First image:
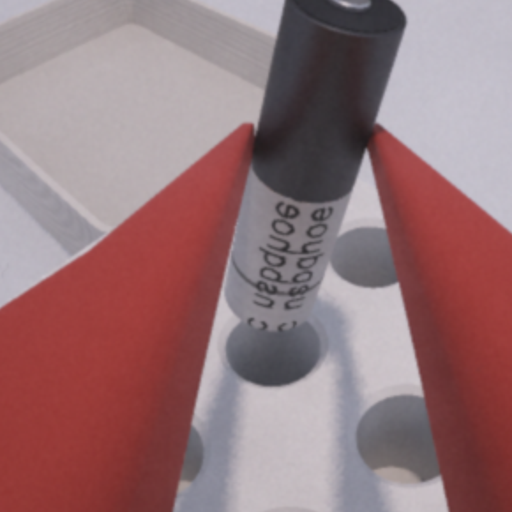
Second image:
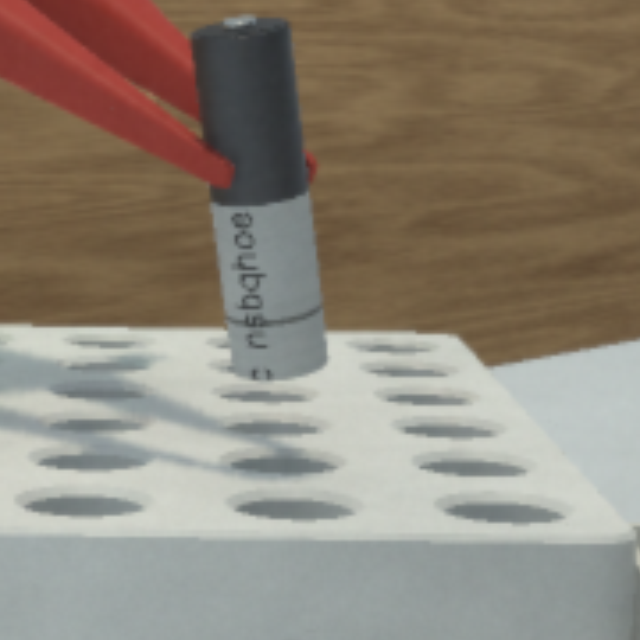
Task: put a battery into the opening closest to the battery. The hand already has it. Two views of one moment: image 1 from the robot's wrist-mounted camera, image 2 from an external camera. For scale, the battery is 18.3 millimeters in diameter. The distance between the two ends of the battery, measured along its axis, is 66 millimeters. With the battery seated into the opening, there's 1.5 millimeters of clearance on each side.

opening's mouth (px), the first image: (272, 343)
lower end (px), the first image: (269, 296)
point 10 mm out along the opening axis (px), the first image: (270, 315)
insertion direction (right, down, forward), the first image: [0.00, 0.80, 0.60]
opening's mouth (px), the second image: (283, 460)
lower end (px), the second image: (280, 366)
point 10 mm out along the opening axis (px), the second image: (284, 408)
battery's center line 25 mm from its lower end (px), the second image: (265, 240)
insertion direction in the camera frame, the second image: [-0.02, 0.99, 0.17]
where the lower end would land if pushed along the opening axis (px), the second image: (278, 458)
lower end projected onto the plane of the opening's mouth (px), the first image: (272, 348)
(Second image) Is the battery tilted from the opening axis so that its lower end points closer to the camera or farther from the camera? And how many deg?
9 deg farther
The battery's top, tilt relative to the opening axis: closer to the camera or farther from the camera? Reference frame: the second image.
closer
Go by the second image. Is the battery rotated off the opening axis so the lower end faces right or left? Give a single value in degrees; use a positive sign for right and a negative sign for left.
8
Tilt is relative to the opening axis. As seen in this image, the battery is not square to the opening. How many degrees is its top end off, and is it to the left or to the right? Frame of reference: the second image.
8 degrees, to the left
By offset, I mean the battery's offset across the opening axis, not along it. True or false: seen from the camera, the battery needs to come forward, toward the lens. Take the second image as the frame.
True
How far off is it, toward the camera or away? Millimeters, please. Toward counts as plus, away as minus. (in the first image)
+1 mm
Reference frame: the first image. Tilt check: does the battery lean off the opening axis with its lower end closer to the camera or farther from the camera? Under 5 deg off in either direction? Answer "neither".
neither
